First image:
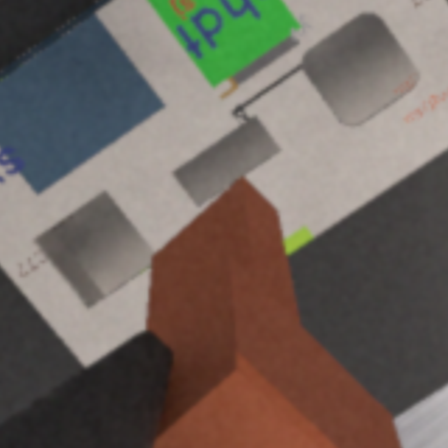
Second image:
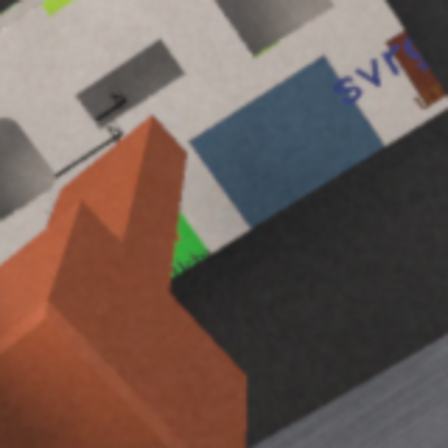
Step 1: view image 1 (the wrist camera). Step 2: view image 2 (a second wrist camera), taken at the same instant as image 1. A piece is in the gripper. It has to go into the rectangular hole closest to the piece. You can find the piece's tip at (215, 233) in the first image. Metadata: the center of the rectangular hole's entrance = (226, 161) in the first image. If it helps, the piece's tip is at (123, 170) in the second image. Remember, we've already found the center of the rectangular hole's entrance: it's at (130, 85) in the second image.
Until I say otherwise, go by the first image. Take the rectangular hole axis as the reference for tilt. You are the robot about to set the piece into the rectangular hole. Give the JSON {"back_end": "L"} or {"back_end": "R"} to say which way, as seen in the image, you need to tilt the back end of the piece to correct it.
{"back_end": "L"}
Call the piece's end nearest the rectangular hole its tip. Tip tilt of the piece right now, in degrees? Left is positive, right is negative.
+3°
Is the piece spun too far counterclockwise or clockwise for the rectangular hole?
Counterclockwise
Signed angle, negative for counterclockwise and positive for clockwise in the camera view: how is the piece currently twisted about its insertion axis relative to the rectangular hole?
-7°
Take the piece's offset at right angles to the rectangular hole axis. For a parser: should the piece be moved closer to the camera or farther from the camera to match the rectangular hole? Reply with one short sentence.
It should be moved farther from the camera.
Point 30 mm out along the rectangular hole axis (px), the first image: (220, 212)
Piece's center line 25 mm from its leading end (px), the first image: (217, 292)
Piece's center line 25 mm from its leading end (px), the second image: (107, 231)
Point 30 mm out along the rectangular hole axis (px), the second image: (125, 133)
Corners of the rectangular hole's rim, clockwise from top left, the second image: (74, 95), (160, 38), (186, 75), (100, 131)
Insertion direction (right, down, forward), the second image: [0.04, -0.28, 0.96]
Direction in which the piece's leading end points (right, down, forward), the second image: [0.10, -0.29, 0.95]
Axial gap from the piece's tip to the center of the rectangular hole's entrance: 44.9 mm
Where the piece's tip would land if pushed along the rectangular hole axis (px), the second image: (131, 93)
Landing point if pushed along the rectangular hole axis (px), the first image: (225, 153)
